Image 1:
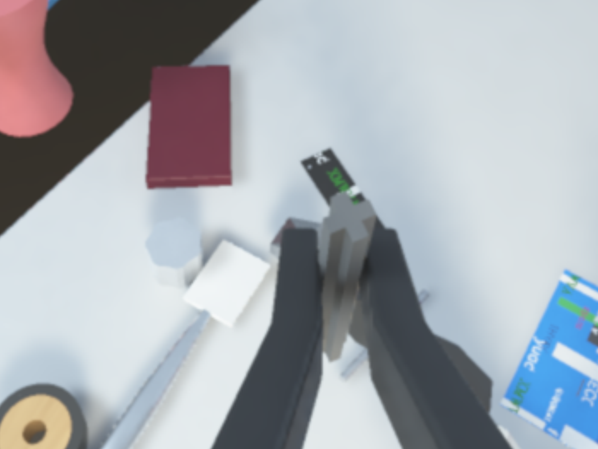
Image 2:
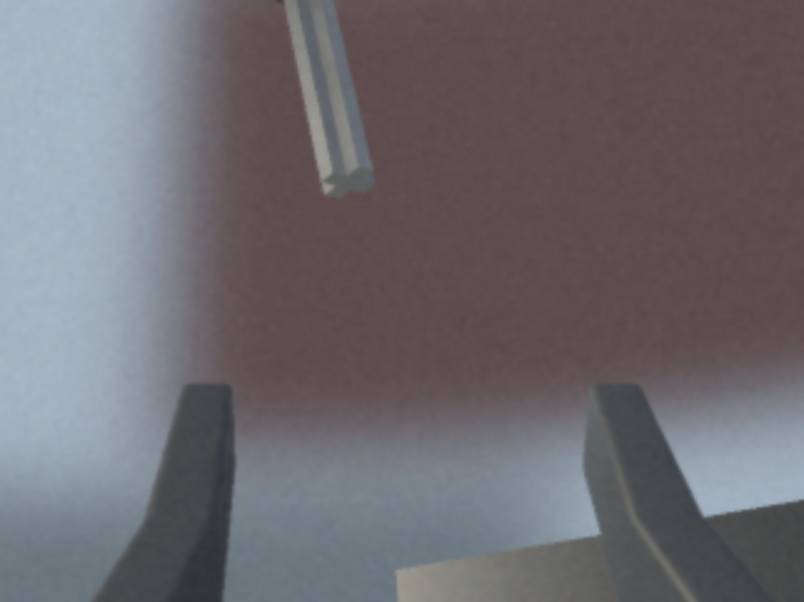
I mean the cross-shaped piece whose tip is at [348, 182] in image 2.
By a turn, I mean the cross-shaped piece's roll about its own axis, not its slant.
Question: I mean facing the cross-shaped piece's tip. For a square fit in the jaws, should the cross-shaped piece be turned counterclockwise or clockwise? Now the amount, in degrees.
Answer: 23° counterclockwise
